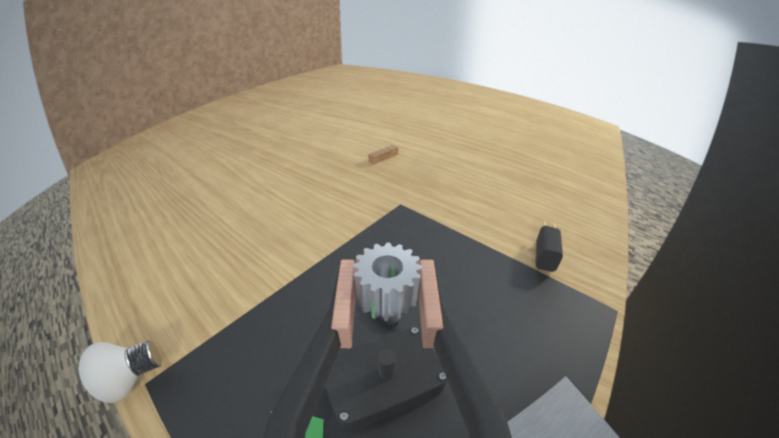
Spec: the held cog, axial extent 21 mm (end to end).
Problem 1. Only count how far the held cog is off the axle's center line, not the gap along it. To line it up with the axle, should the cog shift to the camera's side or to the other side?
the camera's side
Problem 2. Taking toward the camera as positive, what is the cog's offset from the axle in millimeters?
-3.4 mm
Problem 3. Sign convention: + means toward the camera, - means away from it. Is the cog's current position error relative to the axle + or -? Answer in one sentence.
The error is -.
